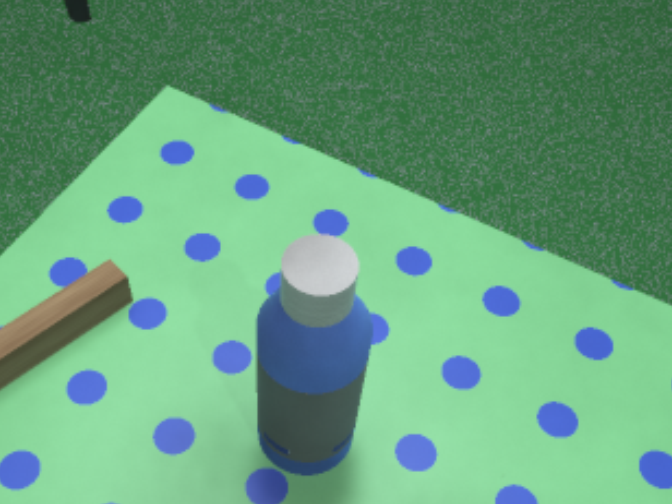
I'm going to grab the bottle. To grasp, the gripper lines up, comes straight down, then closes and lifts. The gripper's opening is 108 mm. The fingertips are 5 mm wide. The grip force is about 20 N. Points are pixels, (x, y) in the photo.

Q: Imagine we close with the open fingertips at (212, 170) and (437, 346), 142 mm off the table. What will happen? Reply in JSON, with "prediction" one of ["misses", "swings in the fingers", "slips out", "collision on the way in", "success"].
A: {"prediction": "misses"}
